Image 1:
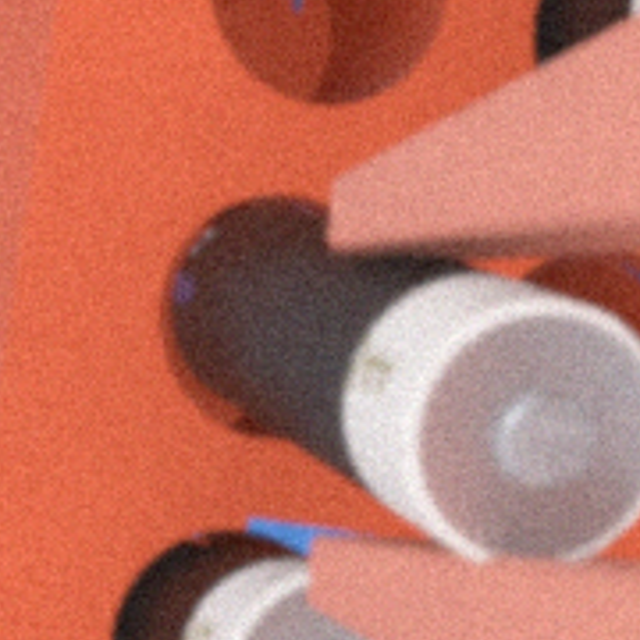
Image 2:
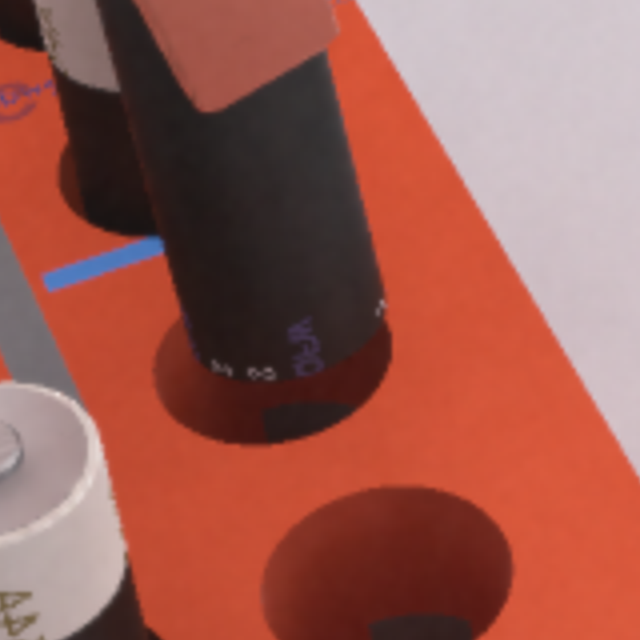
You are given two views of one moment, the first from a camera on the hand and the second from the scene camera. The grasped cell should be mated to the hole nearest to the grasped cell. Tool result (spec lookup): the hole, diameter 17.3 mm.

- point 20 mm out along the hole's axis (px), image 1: (372, 306)
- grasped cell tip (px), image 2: (289, 324)
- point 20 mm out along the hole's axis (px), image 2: (232, 154)
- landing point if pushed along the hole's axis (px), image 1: (258, 308)
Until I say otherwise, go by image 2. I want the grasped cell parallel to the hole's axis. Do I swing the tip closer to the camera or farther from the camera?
farther
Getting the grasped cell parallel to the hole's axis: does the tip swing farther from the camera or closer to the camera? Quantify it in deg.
farther, 10°
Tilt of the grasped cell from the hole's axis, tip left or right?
right
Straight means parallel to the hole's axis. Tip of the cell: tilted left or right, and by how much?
Right by 3°
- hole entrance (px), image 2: (272, 357)
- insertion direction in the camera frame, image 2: [0.04, 0.75, 0.66]
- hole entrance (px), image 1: (279, 317)
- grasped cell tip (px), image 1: (271, 306)
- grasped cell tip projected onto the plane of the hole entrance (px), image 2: (295, 354)
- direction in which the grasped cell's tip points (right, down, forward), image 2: [0.13, 0.84, 0.53]
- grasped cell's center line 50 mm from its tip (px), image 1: (539, 438)
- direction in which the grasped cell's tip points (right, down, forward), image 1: [-0.10, -0.20, 0.97]
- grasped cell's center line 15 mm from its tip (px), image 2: (245, 152)
